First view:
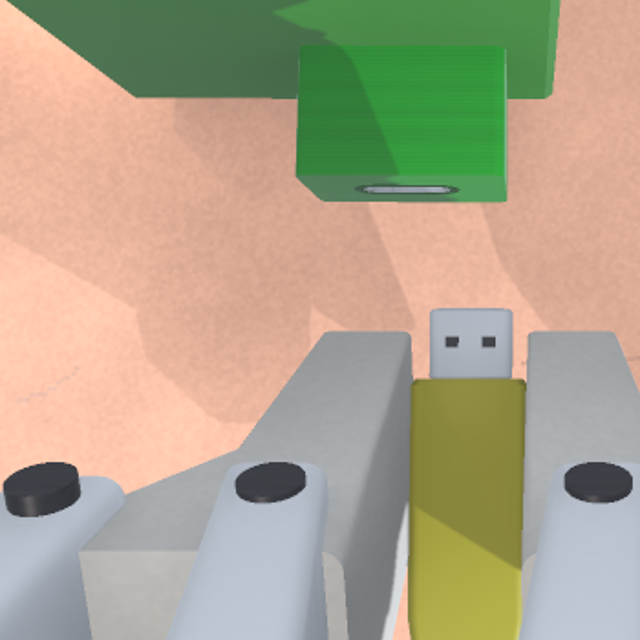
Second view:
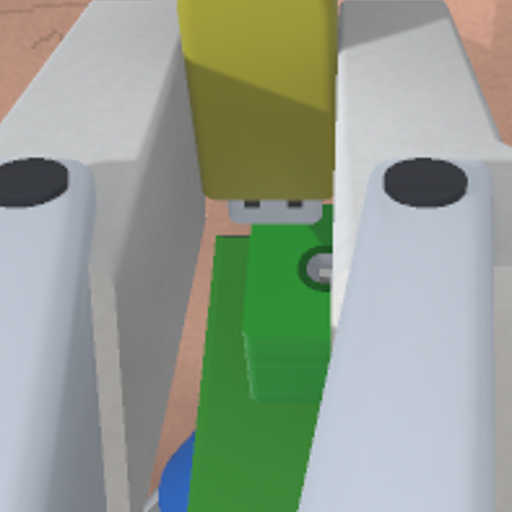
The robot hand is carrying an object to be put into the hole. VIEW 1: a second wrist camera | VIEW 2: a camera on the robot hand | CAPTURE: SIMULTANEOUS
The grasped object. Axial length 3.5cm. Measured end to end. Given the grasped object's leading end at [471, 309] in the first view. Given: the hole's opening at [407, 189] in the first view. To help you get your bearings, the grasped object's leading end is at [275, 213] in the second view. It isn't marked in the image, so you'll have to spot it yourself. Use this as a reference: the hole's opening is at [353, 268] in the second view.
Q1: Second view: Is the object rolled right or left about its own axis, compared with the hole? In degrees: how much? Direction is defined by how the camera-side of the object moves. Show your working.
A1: Across its leading end, its midline runs from [229, 213] to [322, 213]
Matched to the hole, that would run from [229, 213] to [322, 214]
So it's rolled about 1° right
Final answer: Right, 1 deg
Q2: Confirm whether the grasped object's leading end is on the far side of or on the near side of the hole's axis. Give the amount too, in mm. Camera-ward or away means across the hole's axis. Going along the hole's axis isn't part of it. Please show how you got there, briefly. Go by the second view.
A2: The second view: leading end at [275, 213], hole at [353, 268]
The first view: leading end at [471, 309], hole at [407, 189]
Let g be the gap along the axis, d the offset away from the second view's camera, and s the offset to the right in the second view
s ≈ -7.0 mm
In the second view it looks 4.7 mm out along the axis: 0.53 g + 0.85 d + 0.04 s = 4.7
In the first view it looks 11.8 mm out along the axis: 0.98 g + 0.19 d + 0.03 s = 11.8
Solving: g = 12.6 mm, d = -2.0 mm
Final answer: Near side, 2.0 mm
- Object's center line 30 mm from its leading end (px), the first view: [469, 617]
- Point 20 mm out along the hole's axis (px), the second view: [353, 141]
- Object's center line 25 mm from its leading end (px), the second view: [261, 22]
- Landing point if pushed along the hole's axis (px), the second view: [281, 289]
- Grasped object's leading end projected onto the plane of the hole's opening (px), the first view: [472, 185]
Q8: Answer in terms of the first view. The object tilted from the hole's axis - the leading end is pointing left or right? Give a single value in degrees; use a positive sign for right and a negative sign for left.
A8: 0
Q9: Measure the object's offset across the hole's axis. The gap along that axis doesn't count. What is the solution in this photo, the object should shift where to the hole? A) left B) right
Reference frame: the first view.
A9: A
